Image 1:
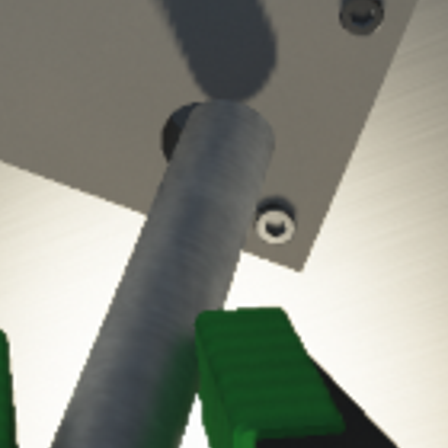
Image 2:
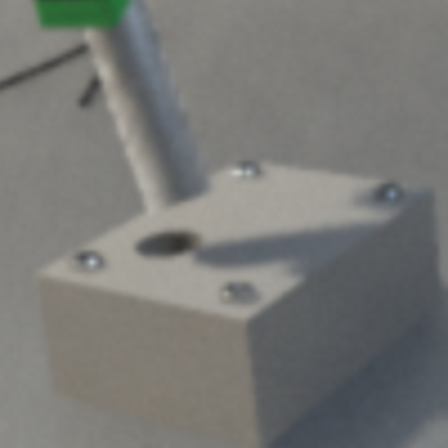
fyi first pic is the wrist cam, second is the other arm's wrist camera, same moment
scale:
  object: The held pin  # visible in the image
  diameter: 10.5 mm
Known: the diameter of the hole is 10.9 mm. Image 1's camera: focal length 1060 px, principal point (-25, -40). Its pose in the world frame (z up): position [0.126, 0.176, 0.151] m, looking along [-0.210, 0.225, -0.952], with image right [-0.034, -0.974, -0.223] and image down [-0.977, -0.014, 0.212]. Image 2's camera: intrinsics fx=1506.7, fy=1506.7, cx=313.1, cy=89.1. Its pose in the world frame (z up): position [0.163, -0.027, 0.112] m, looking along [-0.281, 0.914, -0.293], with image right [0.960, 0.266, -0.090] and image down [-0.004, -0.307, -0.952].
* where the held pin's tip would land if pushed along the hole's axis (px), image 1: (230, 110)
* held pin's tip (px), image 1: (230, 134)
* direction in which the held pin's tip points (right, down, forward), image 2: [0.34, 0.94, -0.03]
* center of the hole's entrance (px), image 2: (168, 243)
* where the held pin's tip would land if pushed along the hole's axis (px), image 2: (188, 252)
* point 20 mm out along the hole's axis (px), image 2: (153, 124)
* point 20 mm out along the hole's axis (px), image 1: (200, 210)
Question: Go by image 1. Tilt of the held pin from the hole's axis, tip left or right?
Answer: right
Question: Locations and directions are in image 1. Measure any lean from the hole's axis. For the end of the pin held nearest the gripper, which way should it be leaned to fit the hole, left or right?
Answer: right
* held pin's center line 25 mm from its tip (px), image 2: (127, 50)
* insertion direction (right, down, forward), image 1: [0.22, -0.21, 0.95]
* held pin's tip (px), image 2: (182, 203)
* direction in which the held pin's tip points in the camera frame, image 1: [0.41, -0.52, 0.75]
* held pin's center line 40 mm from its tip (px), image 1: (126, 417)
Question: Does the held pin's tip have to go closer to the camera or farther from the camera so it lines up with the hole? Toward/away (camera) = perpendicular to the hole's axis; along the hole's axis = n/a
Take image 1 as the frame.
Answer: farther
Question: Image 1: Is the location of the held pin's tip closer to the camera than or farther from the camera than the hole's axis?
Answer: closer
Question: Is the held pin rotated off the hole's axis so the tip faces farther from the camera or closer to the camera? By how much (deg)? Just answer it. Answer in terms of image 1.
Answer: closer, 20 degrees
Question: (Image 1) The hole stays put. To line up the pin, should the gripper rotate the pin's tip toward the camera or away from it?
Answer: Rotate the tip 20° away from the camera.
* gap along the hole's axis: 8 mm
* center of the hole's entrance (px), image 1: (204, 142)
